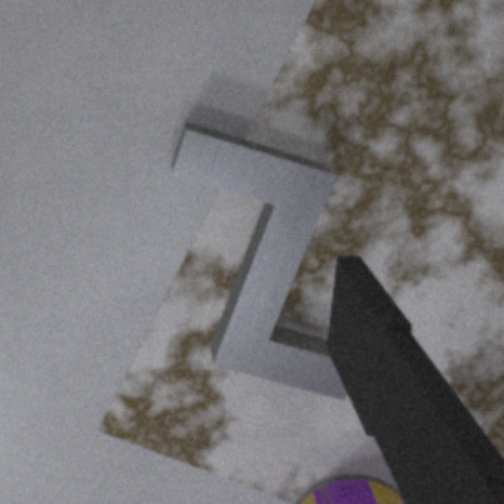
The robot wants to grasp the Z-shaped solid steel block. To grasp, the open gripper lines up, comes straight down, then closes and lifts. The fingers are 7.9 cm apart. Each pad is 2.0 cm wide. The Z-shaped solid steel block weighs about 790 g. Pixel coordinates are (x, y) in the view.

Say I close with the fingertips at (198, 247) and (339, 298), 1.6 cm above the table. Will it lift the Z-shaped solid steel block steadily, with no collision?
Yes.
